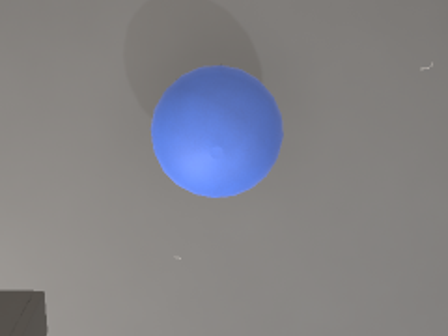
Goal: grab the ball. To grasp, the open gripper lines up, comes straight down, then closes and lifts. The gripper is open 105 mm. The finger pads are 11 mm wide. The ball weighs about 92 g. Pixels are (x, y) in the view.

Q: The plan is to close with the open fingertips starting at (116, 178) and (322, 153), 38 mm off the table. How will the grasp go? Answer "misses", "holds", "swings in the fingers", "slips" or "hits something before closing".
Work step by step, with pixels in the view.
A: Way in: clear.
The fingers overlap it by 26 mm from their tips.
Width at the pads: 59 mm
Once gripped, the pads press on it about 20° from head-on.
Weight: about 92 g
Center of mass: (217, 131), 17 mm horizontally from the middle of where it's gripped
The pads can hold that.
Answer: holds
